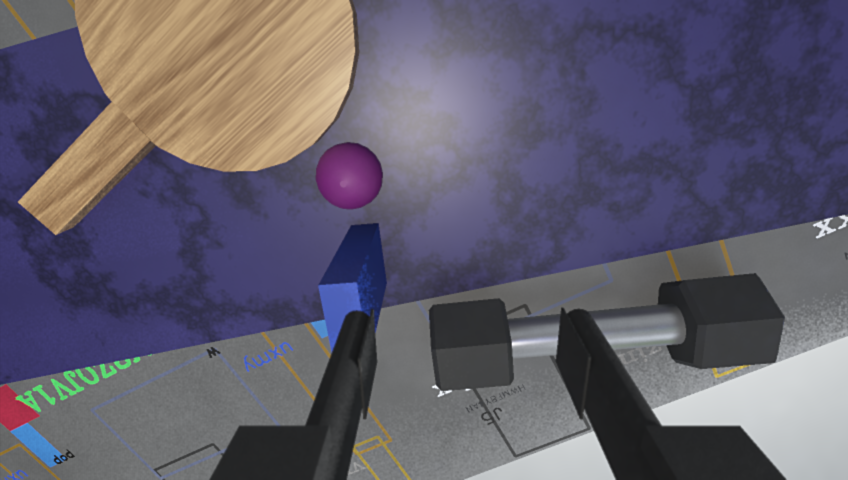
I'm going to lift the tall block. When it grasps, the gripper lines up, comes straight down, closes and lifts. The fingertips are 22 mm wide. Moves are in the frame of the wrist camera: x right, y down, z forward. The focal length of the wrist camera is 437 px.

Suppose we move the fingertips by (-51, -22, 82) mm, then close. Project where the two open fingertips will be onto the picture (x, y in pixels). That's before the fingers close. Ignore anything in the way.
(297, 261) and (415, 260)

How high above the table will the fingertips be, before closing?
42 mm

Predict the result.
It's held firmly, and lifts cleanly.
